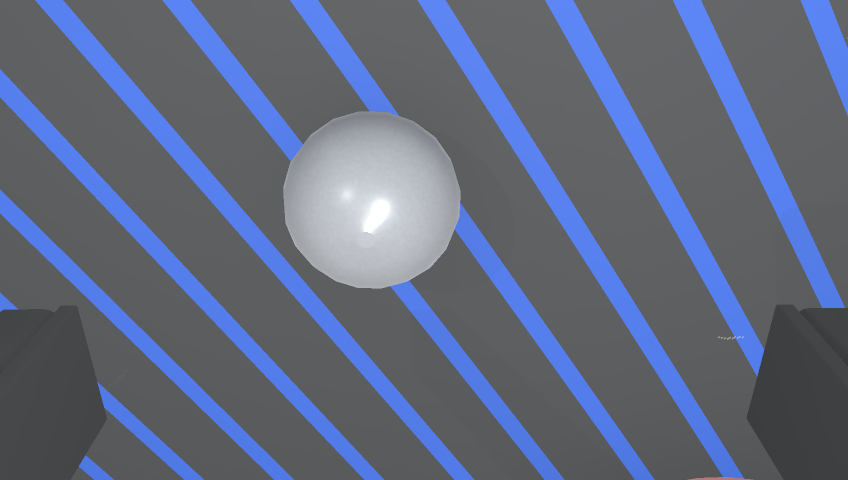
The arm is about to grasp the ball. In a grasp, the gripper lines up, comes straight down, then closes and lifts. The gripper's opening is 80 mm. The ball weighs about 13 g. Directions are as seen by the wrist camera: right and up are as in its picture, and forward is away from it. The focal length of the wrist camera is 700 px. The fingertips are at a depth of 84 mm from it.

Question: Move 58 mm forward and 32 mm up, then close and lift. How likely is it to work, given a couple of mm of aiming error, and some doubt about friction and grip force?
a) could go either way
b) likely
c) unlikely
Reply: b
